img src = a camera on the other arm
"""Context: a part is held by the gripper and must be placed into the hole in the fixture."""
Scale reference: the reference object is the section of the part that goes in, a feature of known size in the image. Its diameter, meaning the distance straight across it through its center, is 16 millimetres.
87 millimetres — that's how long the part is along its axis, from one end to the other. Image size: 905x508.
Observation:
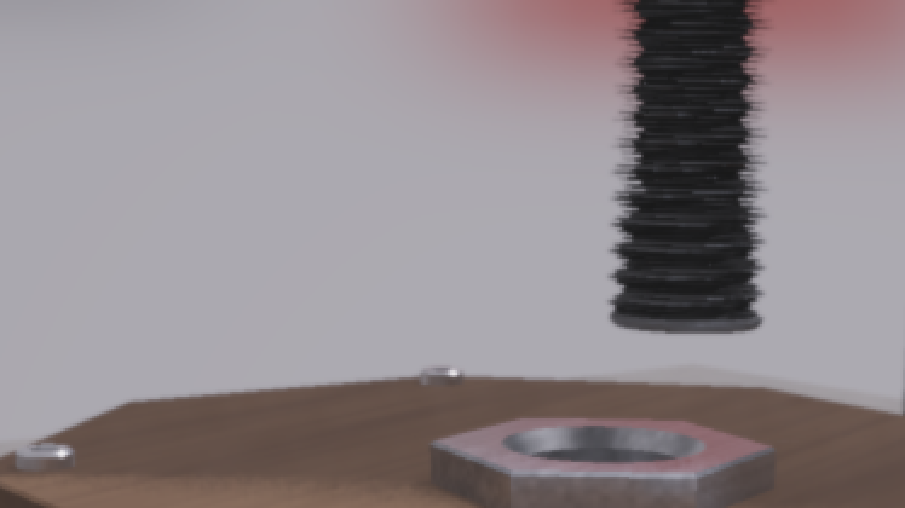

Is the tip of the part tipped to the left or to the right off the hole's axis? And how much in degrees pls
0 degrees

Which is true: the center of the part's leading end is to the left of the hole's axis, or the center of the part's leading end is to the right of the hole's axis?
Right

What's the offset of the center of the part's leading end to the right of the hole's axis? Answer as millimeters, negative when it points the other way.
8.1

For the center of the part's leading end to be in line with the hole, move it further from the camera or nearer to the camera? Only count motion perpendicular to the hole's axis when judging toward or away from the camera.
Further

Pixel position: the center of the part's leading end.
(685, 325)

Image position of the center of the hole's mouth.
(603, 443)

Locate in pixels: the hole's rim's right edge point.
(686, 445)

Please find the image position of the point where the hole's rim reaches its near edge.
(601, 459)

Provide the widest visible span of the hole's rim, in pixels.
165

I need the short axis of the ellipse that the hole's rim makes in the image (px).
29

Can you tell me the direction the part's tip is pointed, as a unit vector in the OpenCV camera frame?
[-0.03, 0.96, 0.28]

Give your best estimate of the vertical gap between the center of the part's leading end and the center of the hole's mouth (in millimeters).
12.8

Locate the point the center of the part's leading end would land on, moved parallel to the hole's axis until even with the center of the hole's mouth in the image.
(682, 450)

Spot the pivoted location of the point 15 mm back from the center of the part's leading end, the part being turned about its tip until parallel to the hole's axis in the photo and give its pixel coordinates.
(689, 171)
